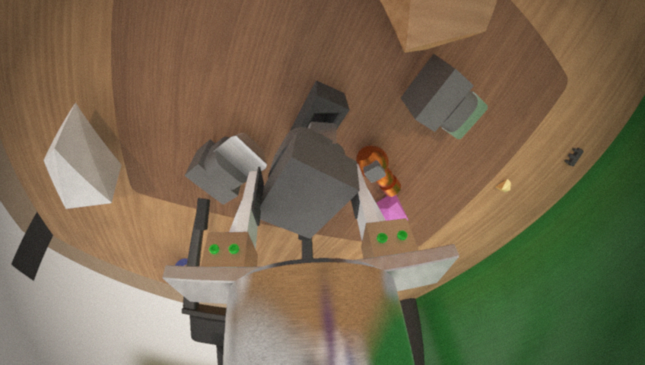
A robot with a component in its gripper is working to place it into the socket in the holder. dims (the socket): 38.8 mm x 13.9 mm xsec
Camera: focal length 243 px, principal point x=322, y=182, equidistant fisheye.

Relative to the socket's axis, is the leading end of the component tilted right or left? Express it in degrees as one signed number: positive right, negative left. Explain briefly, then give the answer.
Leading end at x=311, y=138
50 mm back along its center line: x=303, y=195
If it were straight, that would be at x=312, y=198
The difference has a component of 9.1 px left
At about 2.08 px/mm, that's 9.1 / 2.08 = 4.4 mm
Its back end leans asin(4.4 / 50) = 5° that way, so its leading end points right
=> 5
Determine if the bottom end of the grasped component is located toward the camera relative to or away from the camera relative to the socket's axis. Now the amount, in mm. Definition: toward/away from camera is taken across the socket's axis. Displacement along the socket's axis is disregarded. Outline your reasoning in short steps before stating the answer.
Leading end at x=311, y=138, socket at x=316, y=132
Gap along the axis ≈ 11.6 mm
Pushed straight in, it lands at x=311, y=128
Its miss has a component of 3.4 px toward the camera
Scale that way ≈ 1.23 px/mm
Offset = 3.4 / 1.23 = 2.8 mm
=> 2.8 mm toward
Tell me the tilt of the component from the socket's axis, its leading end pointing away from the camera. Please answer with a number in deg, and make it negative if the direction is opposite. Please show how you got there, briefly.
Leading end at x=311, y=138
50 mm back along its center line: x=303, y=195
If it were straight, that would be at x=312, y=198
The difference has a component of 3.2 px toward the camera
At about 1.38 px/mm, that's 3.2 / 1.38 = 2.3 mm
Its back end leans asin(2.3 / 50) = 3° that way, so its leading end points away from the camera
=> 3
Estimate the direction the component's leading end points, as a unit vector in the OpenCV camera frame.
[0.04, -0.68, 0.73]
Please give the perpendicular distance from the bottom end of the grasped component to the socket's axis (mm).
4.5
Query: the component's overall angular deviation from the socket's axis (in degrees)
6
